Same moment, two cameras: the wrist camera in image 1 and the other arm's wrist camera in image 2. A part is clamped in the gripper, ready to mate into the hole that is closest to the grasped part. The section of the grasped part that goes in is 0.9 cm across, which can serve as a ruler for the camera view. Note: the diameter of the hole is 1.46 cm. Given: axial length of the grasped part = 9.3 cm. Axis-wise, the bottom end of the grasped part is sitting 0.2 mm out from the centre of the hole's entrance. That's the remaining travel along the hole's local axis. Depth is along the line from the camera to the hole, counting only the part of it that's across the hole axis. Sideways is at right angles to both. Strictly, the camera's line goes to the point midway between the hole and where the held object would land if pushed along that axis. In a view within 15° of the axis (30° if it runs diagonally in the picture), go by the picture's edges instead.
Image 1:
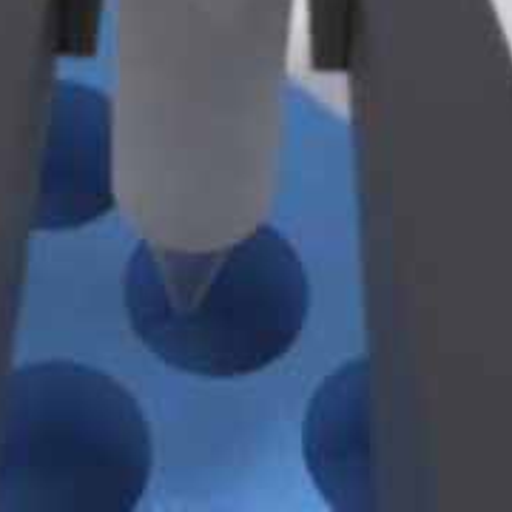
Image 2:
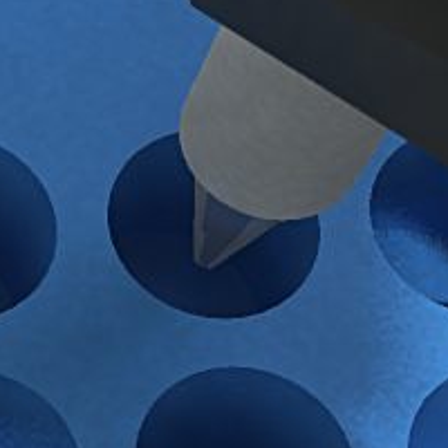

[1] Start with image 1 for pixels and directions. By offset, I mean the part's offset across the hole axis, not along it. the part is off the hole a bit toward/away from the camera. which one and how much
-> toward, 1.6 mm
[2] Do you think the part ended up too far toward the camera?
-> Yes
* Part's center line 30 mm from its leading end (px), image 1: [199, 78]
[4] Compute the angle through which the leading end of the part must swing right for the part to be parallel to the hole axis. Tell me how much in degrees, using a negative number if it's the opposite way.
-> 0.0
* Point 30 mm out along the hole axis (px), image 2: [332, 2]
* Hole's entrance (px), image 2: [213, 222]
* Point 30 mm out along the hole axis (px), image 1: [233, 63]
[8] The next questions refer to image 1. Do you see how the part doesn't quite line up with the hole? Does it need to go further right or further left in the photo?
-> It needs to go further right.
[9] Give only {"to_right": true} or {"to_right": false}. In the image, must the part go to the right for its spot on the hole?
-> {"to_right": true}
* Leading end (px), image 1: [185, 305]
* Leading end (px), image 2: [206, 256]
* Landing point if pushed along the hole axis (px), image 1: [185, 306]
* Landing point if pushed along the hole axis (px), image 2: [206, 257]
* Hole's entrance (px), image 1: [216, 290]
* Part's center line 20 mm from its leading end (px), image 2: [281, 119]
